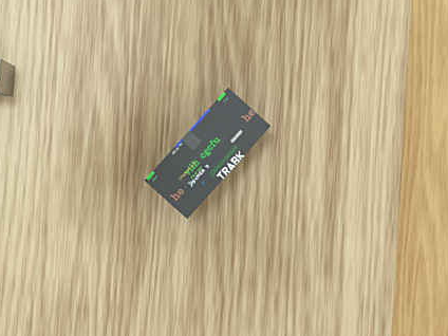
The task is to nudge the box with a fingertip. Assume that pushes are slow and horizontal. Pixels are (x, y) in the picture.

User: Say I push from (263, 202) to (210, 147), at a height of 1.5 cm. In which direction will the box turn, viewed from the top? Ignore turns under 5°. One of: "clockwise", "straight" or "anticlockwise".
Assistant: anticlockwise
